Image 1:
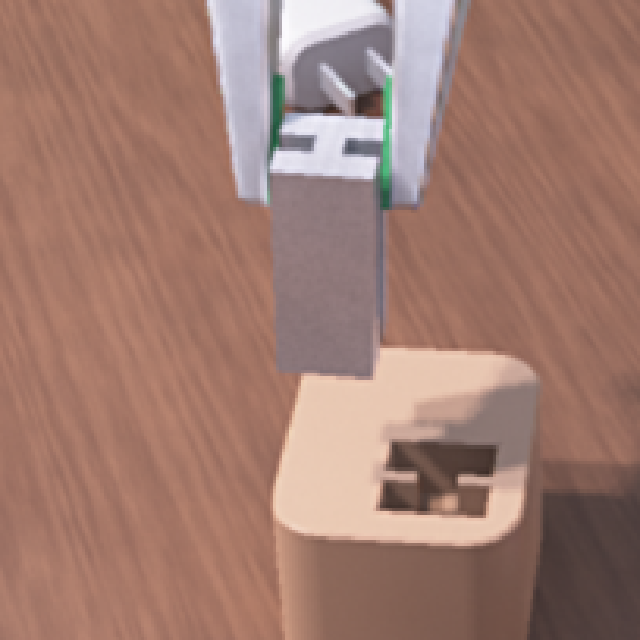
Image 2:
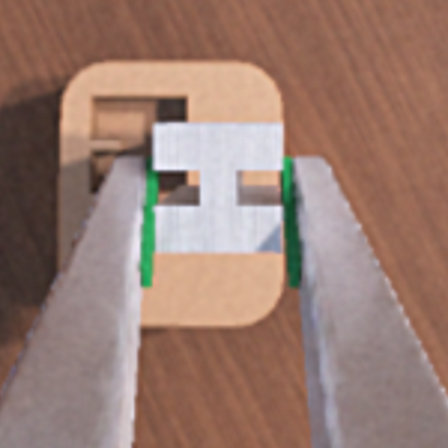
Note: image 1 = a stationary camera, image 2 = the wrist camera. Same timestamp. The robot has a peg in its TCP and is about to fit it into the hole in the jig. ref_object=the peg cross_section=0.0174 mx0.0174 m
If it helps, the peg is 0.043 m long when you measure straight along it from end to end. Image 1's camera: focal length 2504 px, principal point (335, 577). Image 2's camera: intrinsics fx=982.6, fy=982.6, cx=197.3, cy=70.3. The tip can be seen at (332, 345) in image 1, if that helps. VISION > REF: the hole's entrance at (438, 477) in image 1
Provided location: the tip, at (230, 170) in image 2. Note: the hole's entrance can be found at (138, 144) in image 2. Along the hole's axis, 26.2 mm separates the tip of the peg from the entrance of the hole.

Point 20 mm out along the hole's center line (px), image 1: (435, 393)
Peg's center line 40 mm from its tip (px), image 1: (329, 158)
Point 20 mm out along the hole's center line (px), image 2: (128, 146)
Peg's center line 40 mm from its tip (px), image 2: (219, 186)
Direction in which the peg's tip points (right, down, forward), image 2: [0.07, 0.05, 1.00]
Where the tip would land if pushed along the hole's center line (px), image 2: (229, 164)
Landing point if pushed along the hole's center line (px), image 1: (340, 456)
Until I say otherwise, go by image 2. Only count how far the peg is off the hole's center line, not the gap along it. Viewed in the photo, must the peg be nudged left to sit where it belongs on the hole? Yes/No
Yes
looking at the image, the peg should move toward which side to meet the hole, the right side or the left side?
the left side
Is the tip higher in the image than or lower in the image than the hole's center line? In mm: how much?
Lower, 4.2 mm
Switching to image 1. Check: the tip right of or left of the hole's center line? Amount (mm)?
Left, 17.8 mm
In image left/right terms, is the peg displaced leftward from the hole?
Yes
